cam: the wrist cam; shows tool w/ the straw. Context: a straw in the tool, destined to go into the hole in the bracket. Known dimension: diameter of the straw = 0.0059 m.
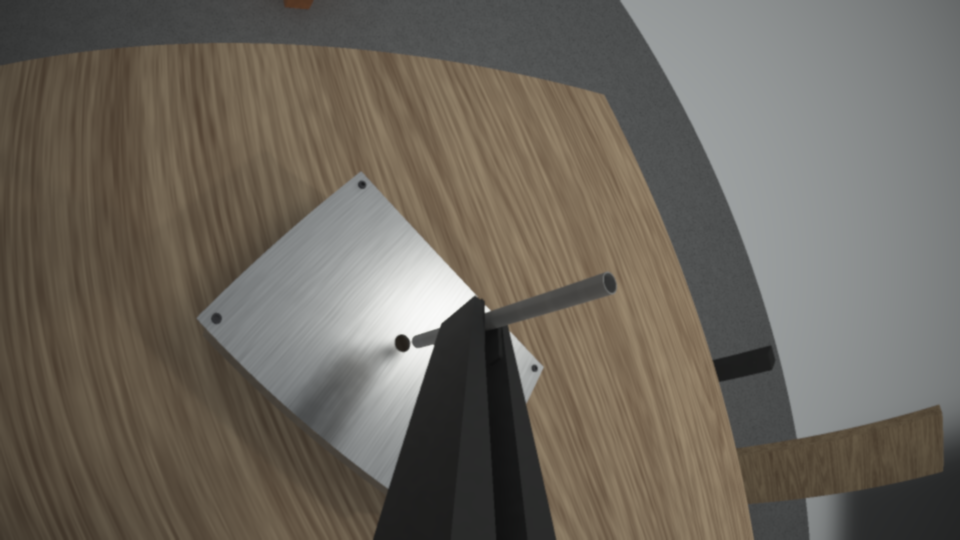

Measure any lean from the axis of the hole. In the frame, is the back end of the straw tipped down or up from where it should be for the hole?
down

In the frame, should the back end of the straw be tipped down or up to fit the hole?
up

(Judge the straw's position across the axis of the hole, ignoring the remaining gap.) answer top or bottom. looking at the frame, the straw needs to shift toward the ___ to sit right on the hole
top

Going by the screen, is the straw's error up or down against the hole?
The error is down on the screen.

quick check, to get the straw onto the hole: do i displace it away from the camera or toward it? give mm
toward the camera, 1 mm

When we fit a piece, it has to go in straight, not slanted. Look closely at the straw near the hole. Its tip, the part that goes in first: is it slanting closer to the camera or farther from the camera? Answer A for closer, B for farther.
B
